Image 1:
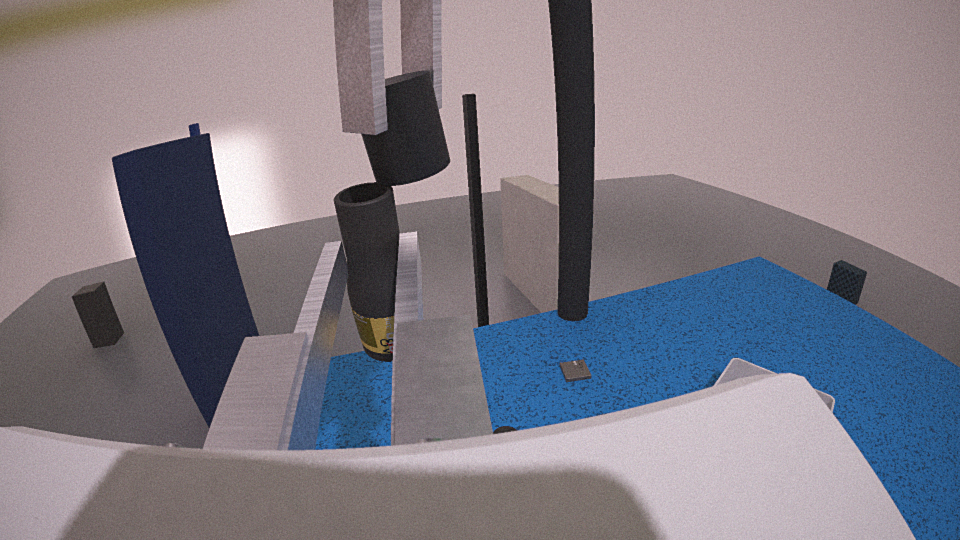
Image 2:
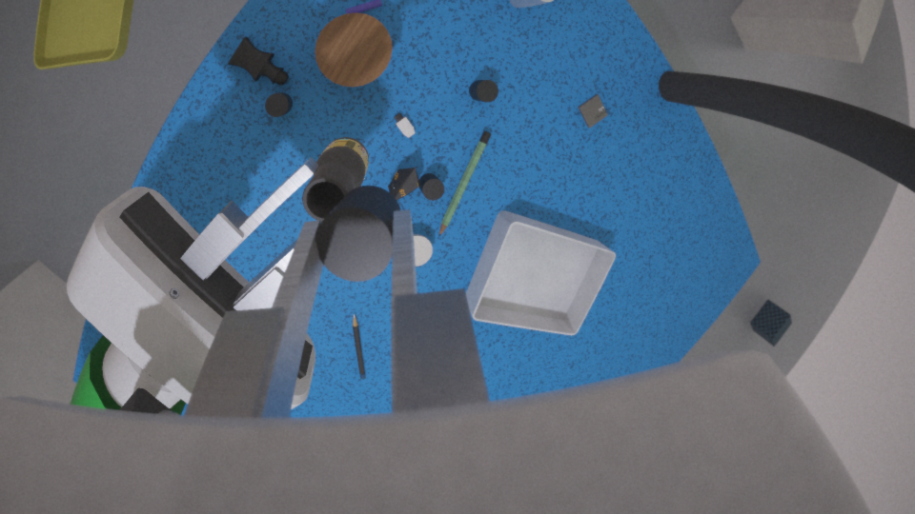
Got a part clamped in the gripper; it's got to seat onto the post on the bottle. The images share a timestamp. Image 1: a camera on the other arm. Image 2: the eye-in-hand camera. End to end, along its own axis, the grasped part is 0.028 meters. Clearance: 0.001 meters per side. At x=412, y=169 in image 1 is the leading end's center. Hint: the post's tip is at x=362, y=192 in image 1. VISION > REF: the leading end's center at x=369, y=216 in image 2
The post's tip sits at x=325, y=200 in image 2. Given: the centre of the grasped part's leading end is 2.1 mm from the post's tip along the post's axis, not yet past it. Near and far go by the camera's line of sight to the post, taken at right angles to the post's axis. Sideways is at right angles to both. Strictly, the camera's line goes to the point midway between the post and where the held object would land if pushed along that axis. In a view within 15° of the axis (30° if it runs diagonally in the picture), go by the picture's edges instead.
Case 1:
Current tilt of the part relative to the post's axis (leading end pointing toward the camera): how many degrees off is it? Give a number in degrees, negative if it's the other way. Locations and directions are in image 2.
-4
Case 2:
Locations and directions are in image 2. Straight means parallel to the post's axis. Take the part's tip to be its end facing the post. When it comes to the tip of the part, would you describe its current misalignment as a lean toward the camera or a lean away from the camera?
Away
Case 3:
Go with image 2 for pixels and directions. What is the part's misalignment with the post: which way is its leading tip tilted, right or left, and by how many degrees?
Right, 7 degrees
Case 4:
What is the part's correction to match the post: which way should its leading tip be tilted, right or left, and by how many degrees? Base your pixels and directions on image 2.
Left, 7 degrees
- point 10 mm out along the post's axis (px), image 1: x=357, y=159
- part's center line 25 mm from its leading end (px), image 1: x=391, y=90
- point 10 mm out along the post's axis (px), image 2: x=320, y=211
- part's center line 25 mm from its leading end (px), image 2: x=355, y=242
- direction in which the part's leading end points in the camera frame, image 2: [-0.03, -0.40, 0.92]
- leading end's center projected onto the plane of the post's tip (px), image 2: x=370, y=214
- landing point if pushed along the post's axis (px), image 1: x=413, y=176
